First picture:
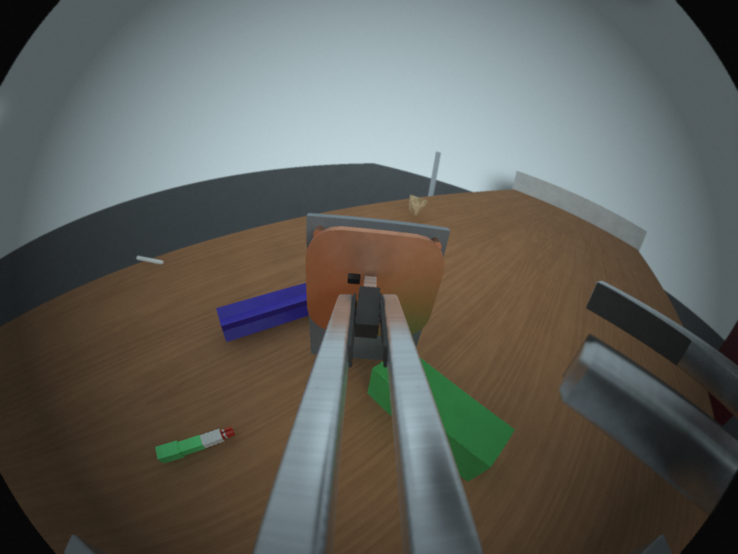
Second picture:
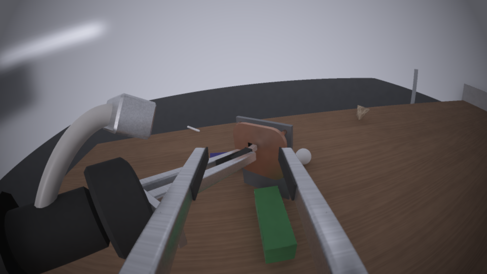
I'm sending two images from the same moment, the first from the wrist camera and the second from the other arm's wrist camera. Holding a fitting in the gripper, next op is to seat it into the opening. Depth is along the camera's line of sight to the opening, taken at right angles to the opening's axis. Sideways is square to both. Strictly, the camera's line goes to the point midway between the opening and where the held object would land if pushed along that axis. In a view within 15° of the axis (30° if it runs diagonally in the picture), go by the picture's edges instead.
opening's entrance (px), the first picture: [354, 278]
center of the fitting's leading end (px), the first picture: [370, 281]
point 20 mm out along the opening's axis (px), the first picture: [351, 302]
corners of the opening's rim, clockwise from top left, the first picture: [348, 272], [360, 274], [359, 284], [347, 283]
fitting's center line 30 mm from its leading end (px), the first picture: [367, 320]
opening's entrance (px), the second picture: [250, 145]
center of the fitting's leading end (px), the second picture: [255, 147]
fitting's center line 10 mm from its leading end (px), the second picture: [249, 150]
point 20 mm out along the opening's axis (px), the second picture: [239, 152]
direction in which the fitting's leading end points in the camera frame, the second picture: [0.64, -0.39, 0.66]
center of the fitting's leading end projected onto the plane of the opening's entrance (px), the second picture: [256, 146]
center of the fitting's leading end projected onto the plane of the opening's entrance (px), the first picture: [370, 279]

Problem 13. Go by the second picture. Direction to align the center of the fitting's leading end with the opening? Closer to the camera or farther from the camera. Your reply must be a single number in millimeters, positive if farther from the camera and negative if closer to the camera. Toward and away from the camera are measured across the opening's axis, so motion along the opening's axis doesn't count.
6.8

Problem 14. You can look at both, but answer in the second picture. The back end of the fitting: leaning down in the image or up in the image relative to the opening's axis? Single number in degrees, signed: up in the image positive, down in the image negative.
1.6

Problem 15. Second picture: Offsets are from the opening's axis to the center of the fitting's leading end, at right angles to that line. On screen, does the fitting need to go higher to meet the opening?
Yes

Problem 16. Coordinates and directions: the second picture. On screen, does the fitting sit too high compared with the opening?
No

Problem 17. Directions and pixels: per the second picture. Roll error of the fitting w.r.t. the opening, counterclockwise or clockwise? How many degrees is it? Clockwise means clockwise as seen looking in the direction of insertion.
counterclockwise, 1.8°

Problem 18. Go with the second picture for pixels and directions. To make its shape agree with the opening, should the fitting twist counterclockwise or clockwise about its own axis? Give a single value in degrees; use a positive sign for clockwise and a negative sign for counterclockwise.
1.8

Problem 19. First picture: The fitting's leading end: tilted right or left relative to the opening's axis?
right

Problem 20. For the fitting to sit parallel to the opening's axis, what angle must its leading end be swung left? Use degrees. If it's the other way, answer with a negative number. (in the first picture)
2.4
